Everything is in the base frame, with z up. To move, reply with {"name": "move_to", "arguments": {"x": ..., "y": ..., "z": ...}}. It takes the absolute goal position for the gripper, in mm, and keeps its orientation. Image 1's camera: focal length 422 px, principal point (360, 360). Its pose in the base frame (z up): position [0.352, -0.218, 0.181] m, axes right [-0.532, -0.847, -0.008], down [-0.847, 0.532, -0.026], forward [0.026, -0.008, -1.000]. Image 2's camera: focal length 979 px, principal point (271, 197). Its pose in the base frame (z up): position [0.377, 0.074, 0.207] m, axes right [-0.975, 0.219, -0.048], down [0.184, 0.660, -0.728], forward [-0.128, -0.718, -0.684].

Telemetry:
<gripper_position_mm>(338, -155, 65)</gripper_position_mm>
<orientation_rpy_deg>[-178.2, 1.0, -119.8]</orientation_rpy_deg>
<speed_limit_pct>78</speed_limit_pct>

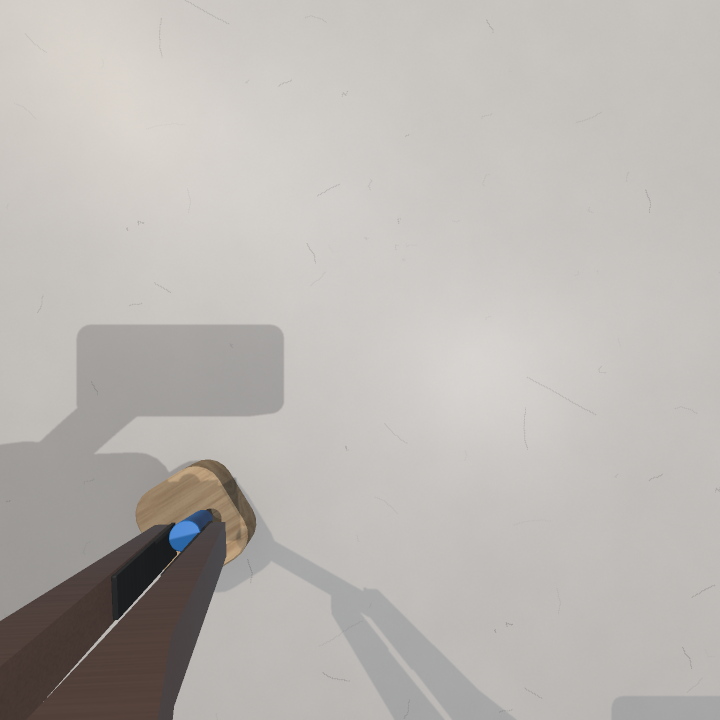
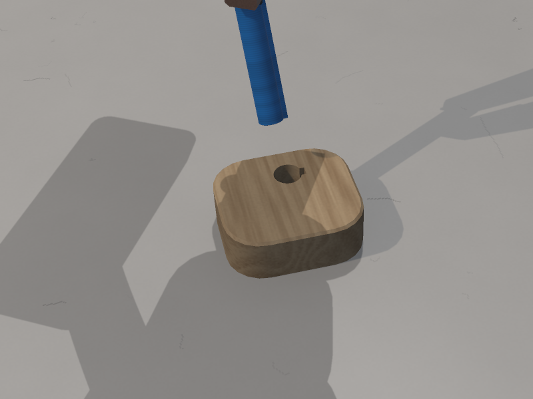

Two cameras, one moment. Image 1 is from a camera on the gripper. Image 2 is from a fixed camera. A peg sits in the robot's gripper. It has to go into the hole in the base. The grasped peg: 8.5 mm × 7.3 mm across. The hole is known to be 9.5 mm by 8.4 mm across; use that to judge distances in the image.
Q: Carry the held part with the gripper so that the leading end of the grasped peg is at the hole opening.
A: {"name": "move_to", "arguments": {"x": 335, "y": -150, "z": 48}}
